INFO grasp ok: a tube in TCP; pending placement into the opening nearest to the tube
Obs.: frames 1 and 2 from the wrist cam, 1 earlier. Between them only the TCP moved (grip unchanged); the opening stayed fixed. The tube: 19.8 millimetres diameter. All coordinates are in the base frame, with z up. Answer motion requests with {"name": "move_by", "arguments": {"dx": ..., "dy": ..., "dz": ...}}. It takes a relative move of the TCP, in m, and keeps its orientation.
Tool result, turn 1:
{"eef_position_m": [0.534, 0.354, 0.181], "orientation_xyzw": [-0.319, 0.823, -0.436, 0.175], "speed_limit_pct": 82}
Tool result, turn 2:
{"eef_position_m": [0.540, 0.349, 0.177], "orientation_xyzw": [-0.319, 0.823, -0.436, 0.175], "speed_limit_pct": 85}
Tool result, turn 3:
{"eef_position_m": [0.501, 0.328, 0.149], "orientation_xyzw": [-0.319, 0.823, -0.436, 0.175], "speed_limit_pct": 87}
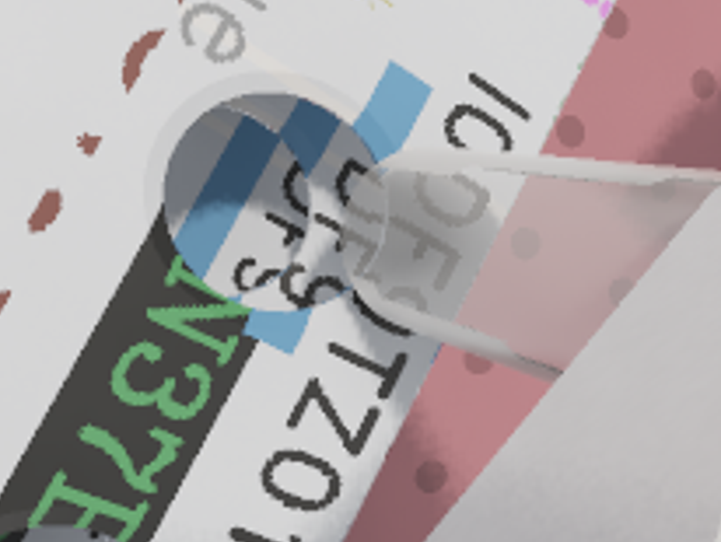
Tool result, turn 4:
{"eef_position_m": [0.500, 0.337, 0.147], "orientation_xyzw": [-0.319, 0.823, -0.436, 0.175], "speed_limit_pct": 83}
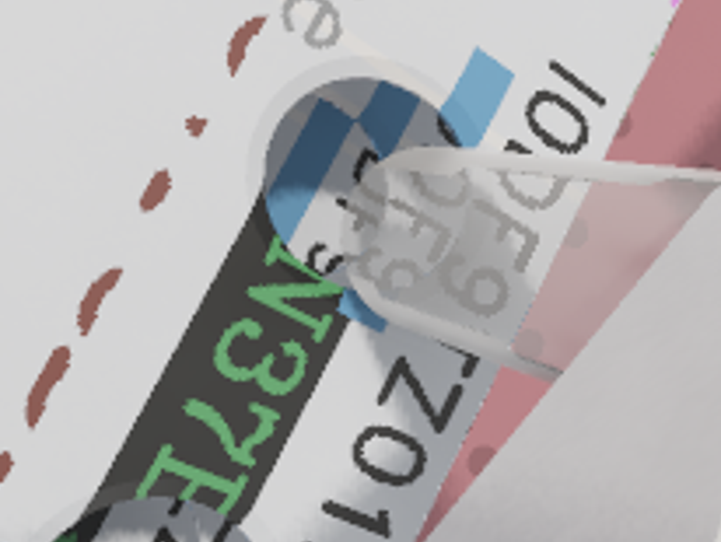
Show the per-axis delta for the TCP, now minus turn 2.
[-0.040, -0.012, -0.030]
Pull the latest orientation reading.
[-0.319, 0.823, -0.436, 0.175]
